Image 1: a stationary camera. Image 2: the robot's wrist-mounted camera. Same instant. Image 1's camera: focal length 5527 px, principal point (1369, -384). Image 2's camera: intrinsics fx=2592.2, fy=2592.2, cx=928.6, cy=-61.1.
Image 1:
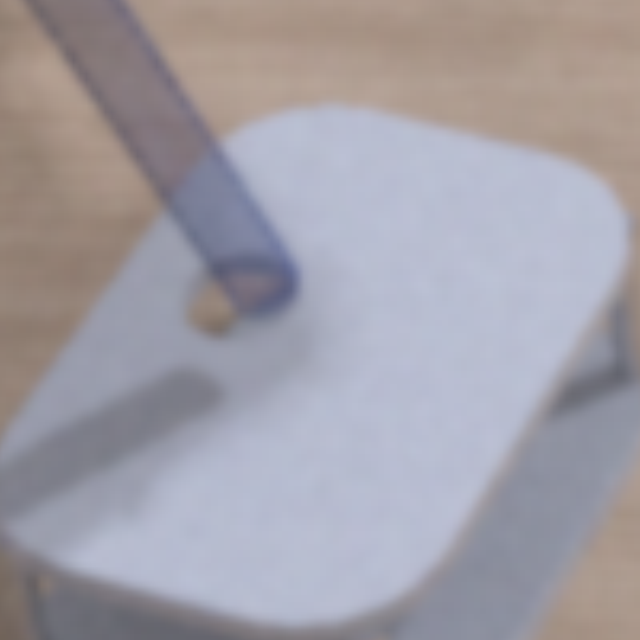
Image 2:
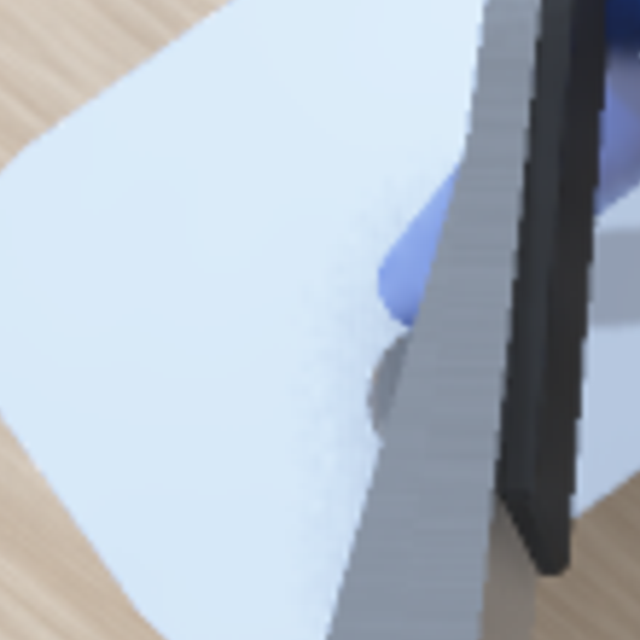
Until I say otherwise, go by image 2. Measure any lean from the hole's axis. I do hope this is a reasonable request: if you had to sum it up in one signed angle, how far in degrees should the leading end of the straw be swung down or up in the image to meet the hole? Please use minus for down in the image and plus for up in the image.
+10°
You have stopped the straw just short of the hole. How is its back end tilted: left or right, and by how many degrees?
Right, 16°
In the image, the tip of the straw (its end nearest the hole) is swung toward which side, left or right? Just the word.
left
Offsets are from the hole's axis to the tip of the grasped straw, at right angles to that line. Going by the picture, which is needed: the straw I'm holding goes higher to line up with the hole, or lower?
lower
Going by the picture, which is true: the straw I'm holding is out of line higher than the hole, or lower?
higher
